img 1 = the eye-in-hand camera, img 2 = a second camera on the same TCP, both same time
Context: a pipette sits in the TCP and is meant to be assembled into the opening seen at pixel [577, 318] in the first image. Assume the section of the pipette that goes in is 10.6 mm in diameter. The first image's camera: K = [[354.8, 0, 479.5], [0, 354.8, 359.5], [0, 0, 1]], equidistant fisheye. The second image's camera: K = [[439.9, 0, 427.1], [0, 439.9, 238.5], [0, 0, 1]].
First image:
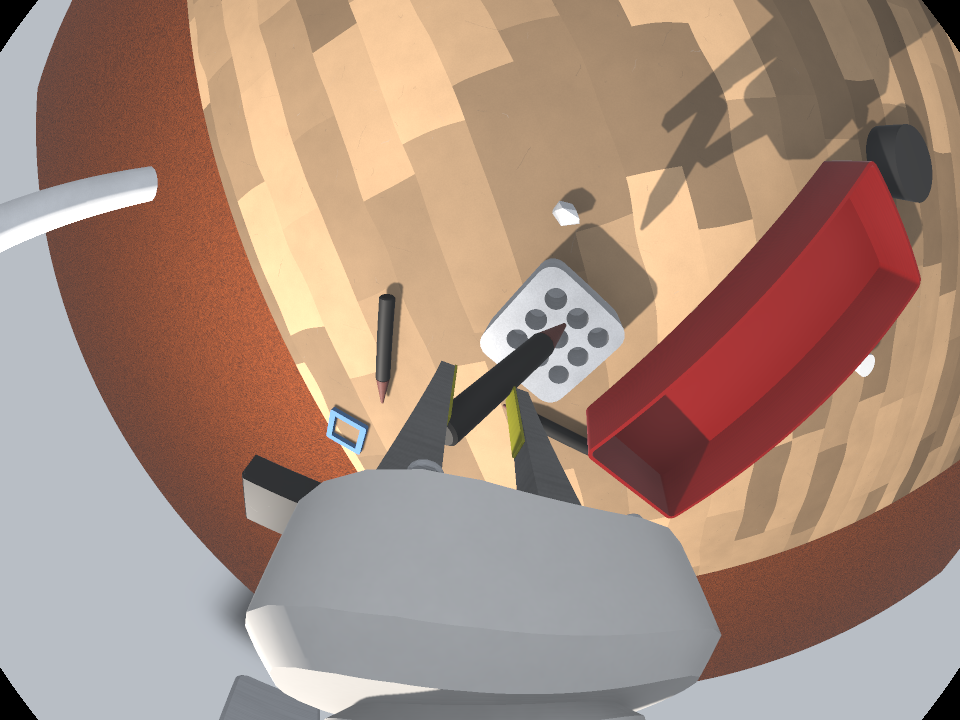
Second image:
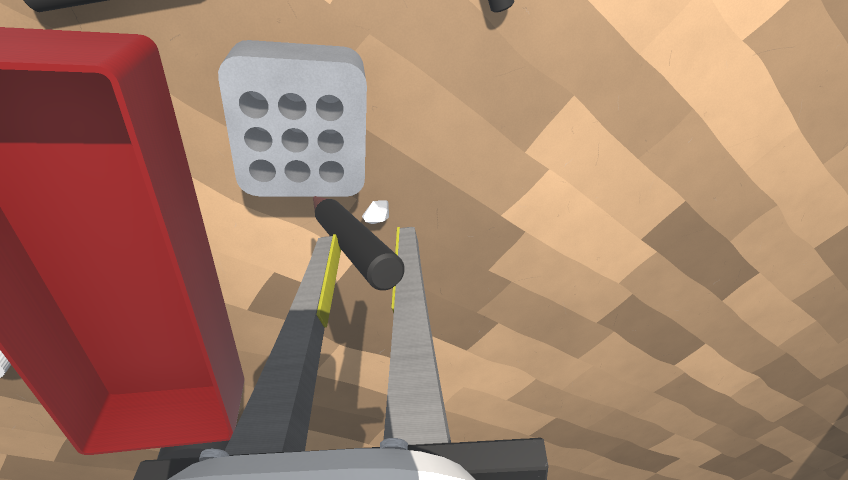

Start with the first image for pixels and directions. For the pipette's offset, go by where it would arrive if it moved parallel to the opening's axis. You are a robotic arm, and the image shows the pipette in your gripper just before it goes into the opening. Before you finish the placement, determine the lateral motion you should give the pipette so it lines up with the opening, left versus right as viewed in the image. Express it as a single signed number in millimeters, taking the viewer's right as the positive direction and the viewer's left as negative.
+7 mm
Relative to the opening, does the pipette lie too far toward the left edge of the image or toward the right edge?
It lies too far toward the left edge.
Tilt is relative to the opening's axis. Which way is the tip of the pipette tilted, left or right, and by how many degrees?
Right, 23 degrees
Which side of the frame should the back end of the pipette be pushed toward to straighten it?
Right
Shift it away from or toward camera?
Away
